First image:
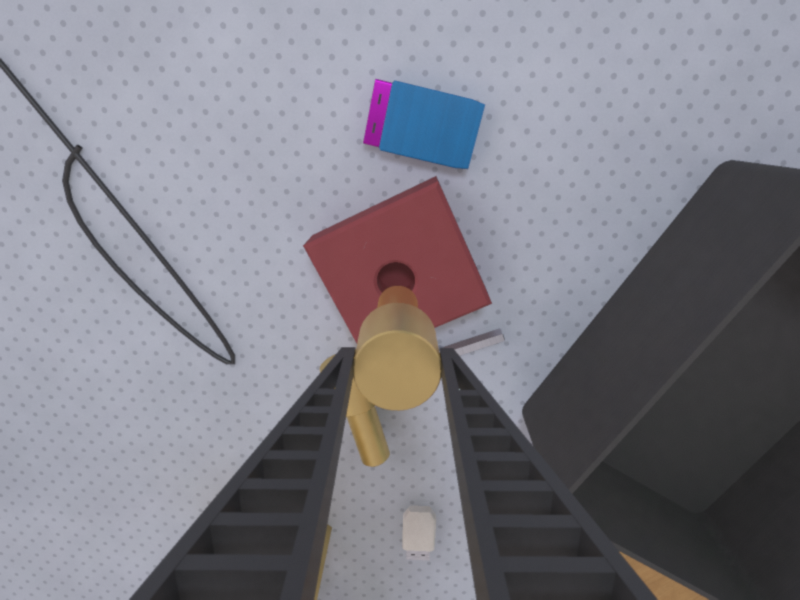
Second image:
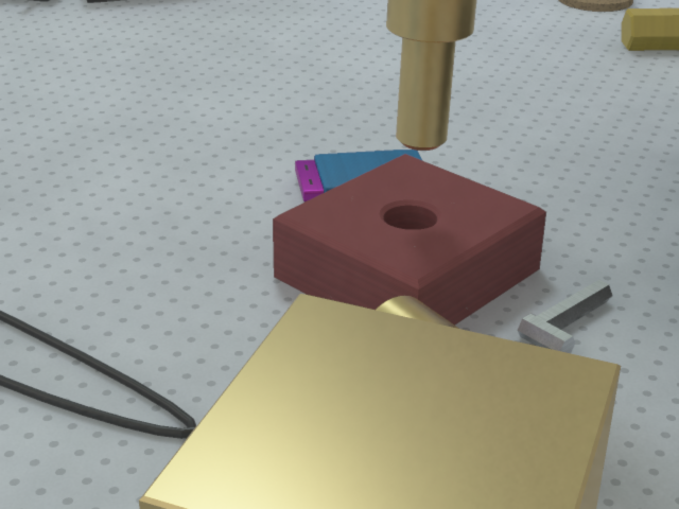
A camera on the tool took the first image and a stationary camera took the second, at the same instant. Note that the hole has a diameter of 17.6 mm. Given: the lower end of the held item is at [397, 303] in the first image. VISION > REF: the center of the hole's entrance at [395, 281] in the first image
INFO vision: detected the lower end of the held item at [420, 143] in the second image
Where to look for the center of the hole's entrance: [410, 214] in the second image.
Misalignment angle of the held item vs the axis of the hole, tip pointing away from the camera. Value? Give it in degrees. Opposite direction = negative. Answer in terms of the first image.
+1

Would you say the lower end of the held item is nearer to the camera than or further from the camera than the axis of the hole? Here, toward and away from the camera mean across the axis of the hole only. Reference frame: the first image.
further

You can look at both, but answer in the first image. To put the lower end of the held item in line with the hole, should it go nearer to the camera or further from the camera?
nearer
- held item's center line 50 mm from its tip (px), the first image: [397, 355]
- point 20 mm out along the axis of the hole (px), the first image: [393, 296]
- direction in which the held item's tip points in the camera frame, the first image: [0.00, -0.32, 0.95]
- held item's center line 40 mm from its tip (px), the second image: [430, 18]
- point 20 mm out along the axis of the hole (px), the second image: [413, 159]
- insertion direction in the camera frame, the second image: [-0.01, 0.86, 0.51]
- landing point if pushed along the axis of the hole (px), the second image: [417, 214]
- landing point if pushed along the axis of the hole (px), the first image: [399, 283]
